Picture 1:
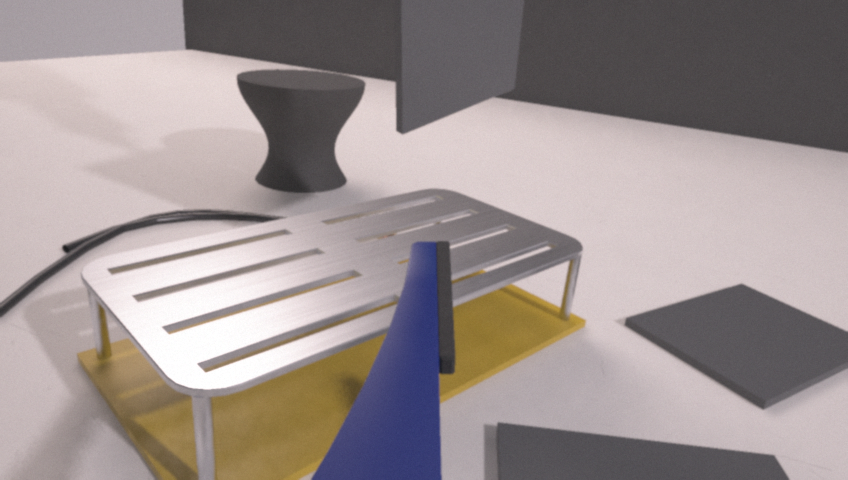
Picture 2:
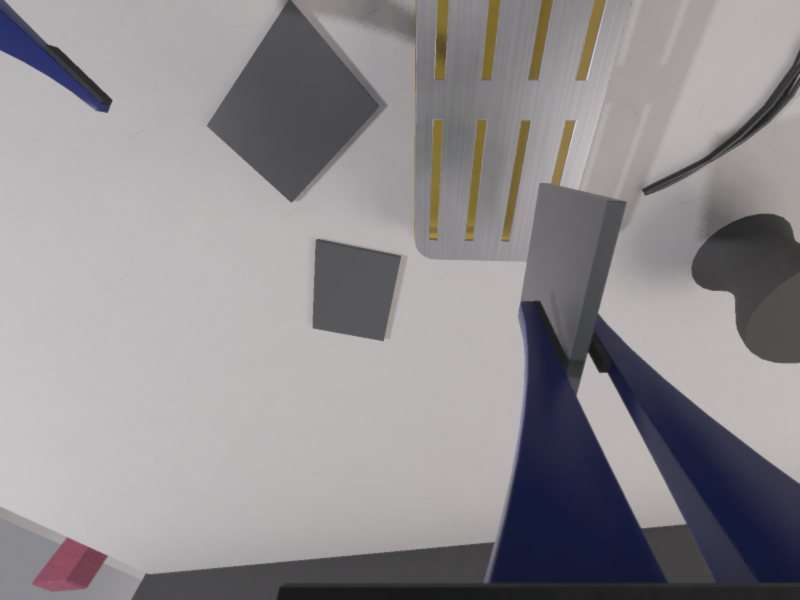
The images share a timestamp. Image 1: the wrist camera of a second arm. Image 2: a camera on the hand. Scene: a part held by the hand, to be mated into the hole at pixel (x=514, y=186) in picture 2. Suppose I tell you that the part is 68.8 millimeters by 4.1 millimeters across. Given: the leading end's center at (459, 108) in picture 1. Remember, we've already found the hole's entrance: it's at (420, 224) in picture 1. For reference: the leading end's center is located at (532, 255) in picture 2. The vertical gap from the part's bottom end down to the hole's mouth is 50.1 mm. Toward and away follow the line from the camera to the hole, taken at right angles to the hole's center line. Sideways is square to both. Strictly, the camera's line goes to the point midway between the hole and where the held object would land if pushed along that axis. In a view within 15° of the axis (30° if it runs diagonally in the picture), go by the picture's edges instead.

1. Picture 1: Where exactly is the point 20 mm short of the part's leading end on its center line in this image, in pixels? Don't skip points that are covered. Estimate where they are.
(461, 64)

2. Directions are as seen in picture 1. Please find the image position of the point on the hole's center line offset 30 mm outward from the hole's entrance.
(426, 159)

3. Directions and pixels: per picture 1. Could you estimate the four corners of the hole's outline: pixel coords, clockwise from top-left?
(354, 238), (469, 209), (477, 212), (362, 243)

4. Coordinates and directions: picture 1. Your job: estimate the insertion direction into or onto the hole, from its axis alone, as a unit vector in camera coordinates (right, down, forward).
[-0.08, 0.92, 0.38]

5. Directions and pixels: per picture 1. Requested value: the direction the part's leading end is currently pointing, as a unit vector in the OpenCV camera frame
[-0.01, 0.79, 0.61]

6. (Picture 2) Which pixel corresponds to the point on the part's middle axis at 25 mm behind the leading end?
(539, 268)

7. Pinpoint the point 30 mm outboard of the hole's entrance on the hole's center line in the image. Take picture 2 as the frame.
(526, 204)

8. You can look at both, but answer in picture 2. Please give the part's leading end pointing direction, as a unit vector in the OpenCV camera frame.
[0.19, -0.36, 0.91]

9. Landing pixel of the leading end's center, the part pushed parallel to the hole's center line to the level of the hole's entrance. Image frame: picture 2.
(512, 218)

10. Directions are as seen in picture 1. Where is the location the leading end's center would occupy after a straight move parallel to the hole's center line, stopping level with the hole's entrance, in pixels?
(448, 215)

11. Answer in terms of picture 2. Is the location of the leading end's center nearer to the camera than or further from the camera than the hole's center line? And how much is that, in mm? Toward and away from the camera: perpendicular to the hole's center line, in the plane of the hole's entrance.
16.3 mm further

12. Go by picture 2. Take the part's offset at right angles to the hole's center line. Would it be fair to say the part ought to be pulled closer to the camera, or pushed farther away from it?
pulled

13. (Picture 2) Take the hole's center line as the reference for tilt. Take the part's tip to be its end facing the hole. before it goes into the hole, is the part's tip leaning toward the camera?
no

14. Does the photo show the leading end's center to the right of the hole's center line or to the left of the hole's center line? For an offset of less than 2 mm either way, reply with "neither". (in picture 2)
Left

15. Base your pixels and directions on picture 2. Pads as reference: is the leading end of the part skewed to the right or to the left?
Right

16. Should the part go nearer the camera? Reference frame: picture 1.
Yes

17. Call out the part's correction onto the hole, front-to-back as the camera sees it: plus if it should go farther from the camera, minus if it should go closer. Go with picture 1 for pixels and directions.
-15.0 mm
